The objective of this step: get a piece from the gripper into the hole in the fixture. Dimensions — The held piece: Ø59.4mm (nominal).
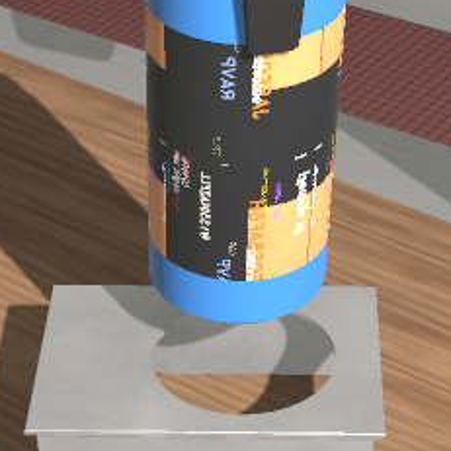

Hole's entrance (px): x=243, y=355
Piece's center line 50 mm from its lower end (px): x=240, y=146
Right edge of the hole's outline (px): x=335, y=354
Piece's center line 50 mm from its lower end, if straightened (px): x=235, y=142
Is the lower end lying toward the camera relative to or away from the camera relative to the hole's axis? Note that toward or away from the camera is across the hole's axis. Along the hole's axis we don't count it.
Away
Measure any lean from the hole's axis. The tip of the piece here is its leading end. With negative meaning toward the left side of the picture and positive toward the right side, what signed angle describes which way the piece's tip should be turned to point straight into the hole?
+2°
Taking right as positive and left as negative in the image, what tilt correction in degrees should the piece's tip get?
2°
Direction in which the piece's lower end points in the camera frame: [0.01, 0.74, 0.68]
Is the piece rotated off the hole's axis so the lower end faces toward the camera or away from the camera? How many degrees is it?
Away, 3°
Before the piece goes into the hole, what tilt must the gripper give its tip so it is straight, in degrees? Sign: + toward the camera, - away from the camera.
+3°
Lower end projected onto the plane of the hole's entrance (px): x=237, y=322
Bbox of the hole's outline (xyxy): [151, 301, 335, 414]
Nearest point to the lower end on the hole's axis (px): x=243, y=304
